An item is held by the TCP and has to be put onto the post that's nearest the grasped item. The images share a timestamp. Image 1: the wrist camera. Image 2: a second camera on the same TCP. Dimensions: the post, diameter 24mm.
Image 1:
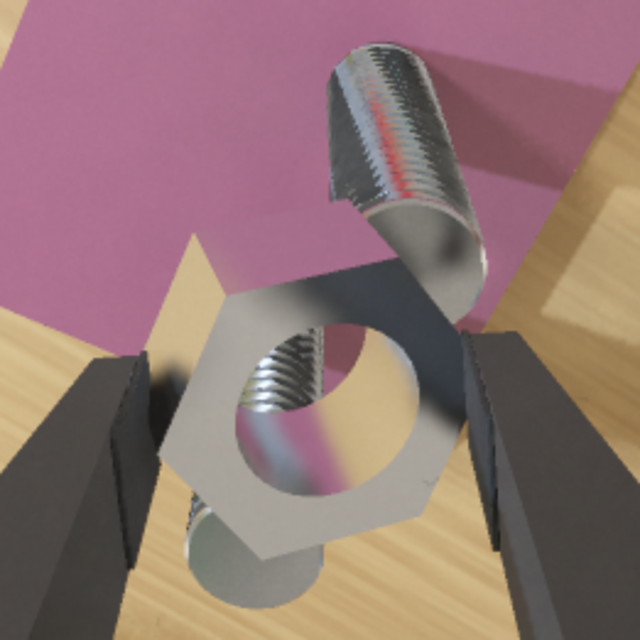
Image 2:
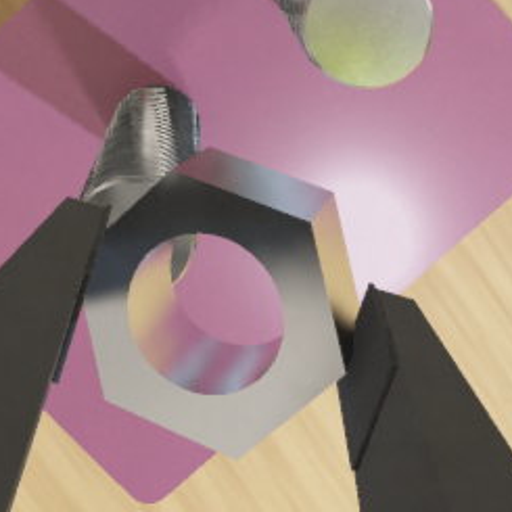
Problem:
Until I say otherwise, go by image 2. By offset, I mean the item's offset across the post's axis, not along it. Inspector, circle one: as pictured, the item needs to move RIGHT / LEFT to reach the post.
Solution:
Left
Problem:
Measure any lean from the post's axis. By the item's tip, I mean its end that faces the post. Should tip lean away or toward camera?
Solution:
toward
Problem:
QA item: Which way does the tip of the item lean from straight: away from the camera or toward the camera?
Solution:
The tip leans 3° away from the camera.
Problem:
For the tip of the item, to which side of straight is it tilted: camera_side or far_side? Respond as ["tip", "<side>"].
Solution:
["tip", "far_side"]
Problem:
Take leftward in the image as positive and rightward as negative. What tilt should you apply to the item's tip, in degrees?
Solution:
17°
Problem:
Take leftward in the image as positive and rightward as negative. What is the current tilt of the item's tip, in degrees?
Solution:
-17°
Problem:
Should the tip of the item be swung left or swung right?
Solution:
It should be swung left.
